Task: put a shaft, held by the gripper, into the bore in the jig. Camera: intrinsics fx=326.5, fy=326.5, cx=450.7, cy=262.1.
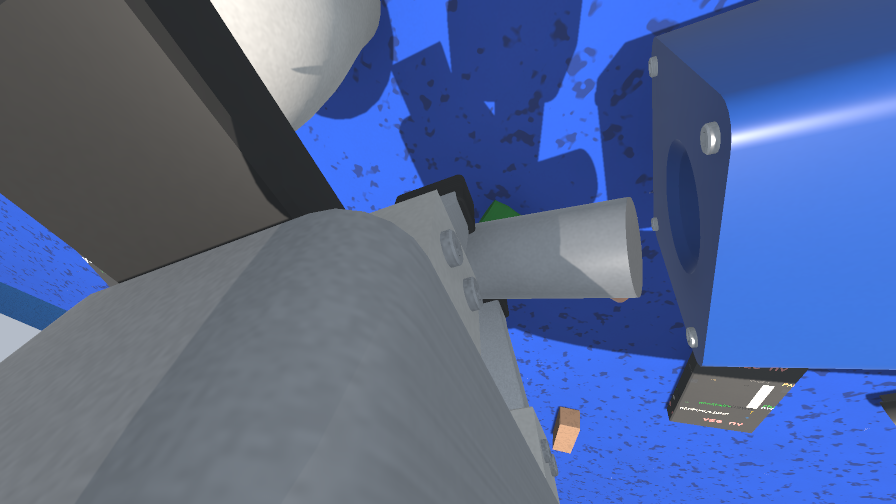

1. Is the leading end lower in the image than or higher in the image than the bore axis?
Lower
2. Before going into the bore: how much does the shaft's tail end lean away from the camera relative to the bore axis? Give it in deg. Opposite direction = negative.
11.4
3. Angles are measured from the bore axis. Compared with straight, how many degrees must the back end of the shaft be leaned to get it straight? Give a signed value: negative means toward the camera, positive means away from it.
-11.4°
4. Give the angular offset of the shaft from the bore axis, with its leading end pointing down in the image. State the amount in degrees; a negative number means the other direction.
1.2
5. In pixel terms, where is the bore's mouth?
(680, 207)
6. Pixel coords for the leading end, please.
(635, 247)
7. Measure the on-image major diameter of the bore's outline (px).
114
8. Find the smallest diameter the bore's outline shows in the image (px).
26
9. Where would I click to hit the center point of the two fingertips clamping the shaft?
(455, 245)
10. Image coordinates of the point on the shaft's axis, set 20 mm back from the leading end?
(542, 255)
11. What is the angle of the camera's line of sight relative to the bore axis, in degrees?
79.5
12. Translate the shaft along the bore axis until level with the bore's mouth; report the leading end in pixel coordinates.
(685, 241)
